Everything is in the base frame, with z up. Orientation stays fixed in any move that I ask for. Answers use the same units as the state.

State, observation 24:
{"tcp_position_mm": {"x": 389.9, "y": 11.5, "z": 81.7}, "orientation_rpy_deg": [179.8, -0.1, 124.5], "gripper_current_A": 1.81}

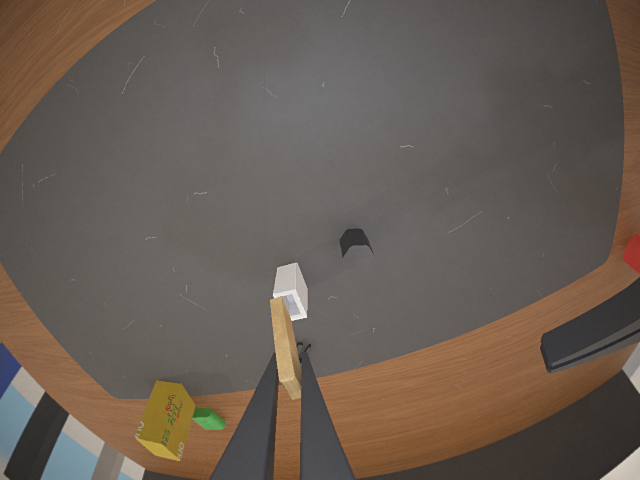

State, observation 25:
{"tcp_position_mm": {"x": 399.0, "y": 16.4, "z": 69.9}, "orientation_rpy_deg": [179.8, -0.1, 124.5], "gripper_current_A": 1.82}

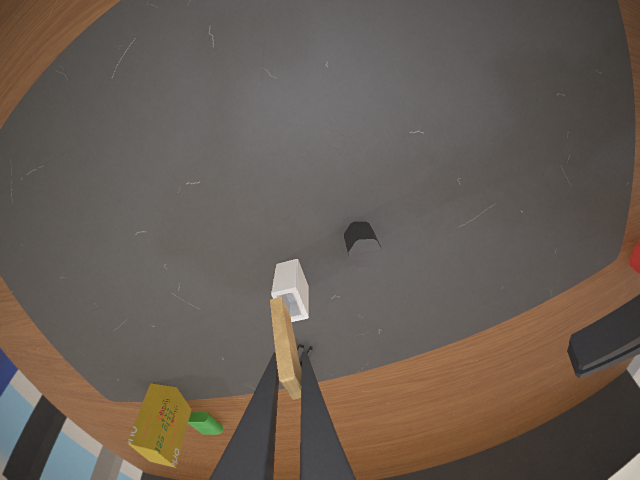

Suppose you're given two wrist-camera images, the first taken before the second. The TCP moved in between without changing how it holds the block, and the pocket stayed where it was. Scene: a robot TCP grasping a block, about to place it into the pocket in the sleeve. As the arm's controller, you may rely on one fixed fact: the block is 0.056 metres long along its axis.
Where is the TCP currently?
{"x": 399.0, "y": 16.4, "z": 69.9}

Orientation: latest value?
[179.8, -0.1, 124.5]

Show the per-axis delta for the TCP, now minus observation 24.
{"x": 9.1, "y": 4.9, "z": -11.8}
